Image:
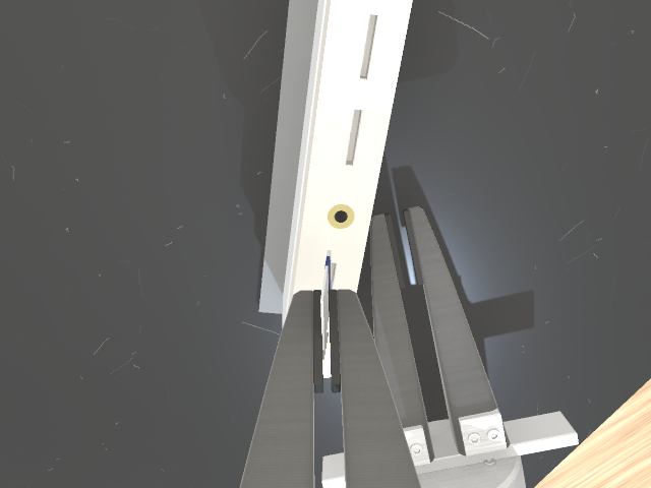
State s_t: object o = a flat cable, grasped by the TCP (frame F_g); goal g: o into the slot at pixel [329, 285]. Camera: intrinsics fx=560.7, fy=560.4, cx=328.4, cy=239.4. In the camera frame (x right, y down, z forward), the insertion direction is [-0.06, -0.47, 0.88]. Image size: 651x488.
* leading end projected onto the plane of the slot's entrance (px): (327, 255)
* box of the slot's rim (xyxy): [323, 263, 336, 306]
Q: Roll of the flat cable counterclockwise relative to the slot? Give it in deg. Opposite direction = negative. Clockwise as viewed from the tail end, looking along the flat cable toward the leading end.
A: 9
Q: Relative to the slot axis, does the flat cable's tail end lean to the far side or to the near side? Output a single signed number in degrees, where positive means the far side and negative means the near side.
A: -3
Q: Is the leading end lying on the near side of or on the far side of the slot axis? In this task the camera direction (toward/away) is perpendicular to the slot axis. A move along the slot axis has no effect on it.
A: near side
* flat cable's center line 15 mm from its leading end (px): (326, 298)
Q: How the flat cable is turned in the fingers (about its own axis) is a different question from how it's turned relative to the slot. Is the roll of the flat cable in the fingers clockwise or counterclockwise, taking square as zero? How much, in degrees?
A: 0°
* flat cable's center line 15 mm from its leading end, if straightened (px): (333, 301)
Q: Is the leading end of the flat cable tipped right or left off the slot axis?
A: right
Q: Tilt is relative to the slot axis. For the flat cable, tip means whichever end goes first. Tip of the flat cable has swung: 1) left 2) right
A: 2
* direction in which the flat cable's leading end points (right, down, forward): [0.07, -0.43, 0.90]
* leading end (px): (329, 273)
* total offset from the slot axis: 11.4 mm
